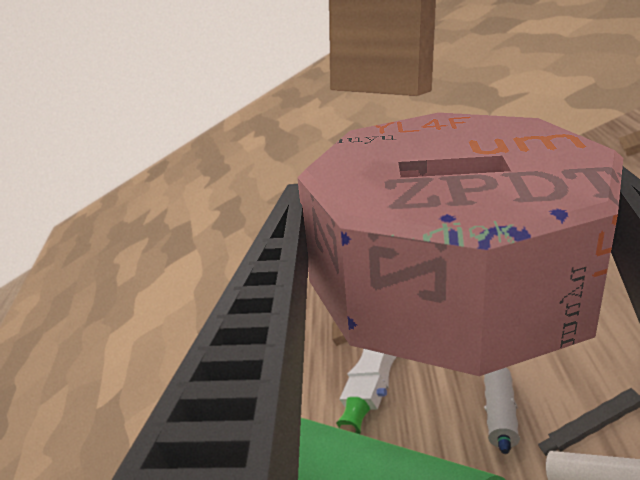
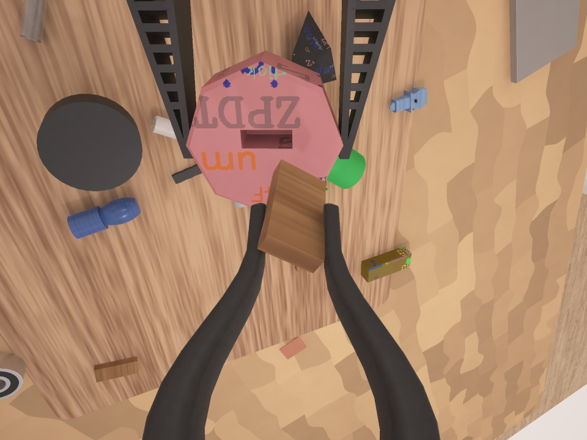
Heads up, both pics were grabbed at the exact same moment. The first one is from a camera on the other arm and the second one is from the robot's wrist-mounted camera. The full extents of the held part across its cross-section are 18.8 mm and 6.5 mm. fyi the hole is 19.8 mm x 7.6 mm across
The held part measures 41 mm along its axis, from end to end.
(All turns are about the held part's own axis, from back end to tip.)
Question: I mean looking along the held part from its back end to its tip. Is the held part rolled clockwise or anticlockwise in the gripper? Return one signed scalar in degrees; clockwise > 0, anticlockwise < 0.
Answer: 29

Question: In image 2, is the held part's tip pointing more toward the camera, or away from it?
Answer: Away

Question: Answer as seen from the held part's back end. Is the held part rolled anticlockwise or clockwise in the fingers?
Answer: Clockwise
